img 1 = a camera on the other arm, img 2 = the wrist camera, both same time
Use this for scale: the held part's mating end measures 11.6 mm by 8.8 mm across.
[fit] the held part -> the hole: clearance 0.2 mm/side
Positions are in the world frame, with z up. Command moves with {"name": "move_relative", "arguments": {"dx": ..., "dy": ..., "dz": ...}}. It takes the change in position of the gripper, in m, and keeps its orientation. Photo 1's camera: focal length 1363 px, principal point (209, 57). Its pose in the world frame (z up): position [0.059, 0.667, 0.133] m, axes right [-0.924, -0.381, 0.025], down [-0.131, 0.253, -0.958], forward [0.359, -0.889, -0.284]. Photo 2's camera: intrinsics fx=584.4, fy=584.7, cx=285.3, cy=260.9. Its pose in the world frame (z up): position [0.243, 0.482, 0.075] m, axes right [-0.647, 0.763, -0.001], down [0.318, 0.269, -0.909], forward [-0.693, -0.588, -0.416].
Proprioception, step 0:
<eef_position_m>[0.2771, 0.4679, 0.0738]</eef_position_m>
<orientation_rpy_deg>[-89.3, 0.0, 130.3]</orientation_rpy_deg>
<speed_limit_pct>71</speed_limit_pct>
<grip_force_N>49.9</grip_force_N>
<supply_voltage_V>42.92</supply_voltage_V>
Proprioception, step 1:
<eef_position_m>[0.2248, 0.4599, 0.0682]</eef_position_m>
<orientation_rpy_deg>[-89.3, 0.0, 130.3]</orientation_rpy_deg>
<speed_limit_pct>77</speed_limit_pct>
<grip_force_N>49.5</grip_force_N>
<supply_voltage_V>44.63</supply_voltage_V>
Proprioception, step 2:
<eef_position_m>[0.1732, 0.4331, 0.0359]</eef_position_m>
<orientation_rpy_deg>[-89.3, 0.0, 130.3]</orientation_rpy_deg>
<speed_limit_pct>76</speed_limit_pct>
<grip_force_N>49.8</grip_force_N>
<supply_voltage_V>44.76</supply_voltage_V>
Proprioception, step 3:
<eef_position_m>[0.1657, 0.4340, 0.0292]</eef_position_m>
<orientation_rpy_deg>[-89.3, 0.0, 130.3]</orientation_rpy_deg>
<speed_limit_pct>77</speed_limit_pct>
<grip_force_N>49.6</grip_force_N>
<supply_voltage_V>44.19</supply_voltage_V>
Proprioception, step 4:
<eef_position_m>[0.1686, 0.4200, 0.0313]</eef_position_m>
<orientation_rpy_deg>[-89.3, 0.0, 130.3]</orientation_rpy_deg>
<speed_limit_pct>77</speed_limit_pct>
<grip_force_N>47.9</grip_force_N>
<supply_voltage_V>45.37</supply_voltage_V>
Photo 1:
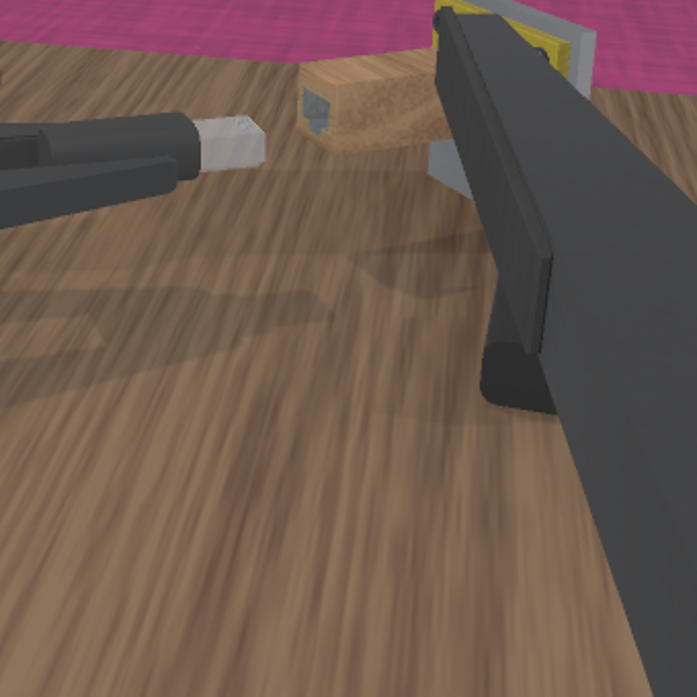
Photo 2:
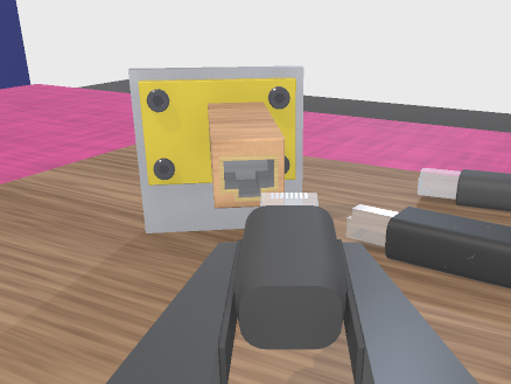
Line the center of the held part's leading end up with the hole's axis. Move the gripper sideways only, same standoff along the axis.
{"name": "move_relative", "arguments": {"dx": 0.0052, "dy": -0.0047, "dz": 0.0021}}
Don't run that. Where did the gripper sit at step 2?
[0.1732, 0.4331, 0.0359]
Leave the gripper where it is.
{"name": "move_relative", "arguments": {"dx": 0.0000, "dy": 0.0000, "dz": 0.0000}}
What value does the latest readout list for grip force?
47.9 N
